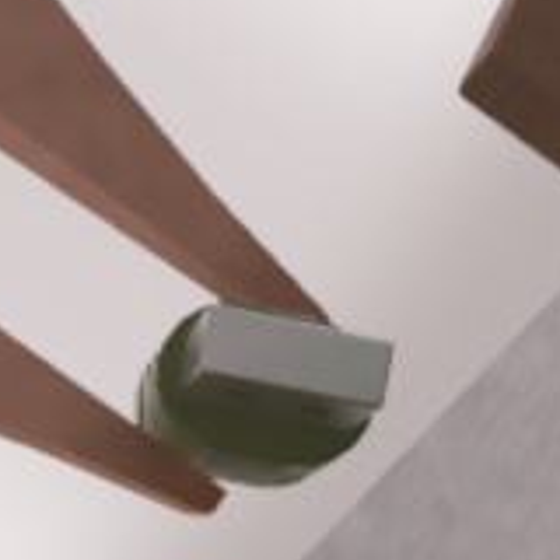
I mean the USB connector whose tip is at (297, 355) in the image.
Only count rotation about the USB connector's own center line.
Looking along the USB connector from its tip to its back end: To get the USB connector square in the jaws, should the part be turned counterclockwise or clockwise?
clockwise

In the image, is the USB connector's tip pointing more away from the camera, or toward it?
toward
